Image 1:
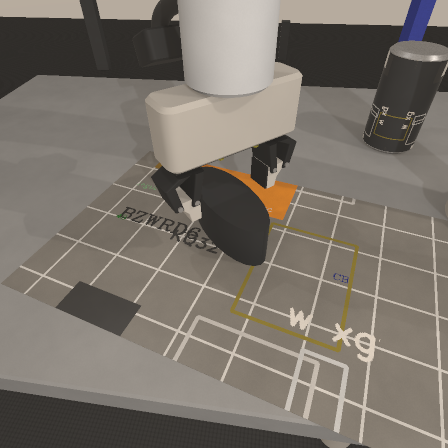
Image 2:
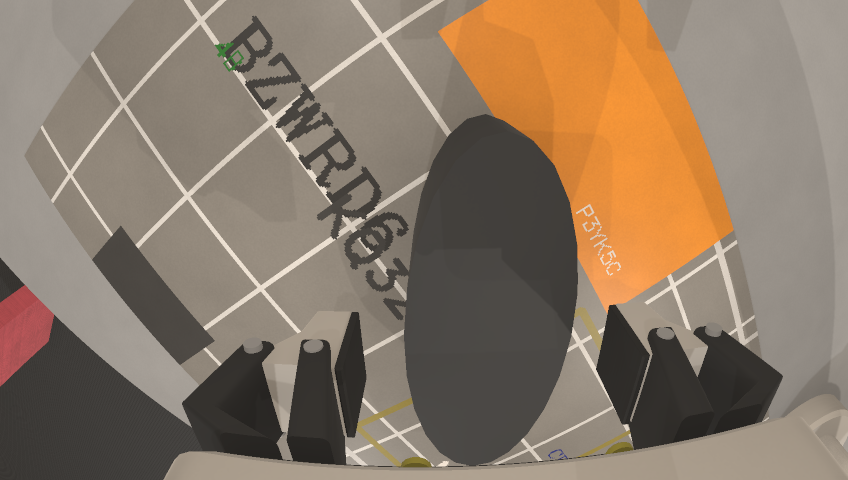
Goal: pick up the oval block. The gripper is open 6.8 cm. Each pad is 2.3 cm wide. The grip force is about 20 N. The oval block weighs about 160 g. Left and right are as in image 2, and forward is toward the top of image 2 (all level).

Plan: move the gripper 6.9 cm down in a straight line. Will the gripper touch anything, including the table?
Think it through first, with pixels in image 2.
Path of the gripper's tip: (486, 344) to (468, 248)
Height above the table: 4.5 cm to -2.4 cm
After 4.5 cm, a finger hits the table at (376, 247).
Answer: Yes
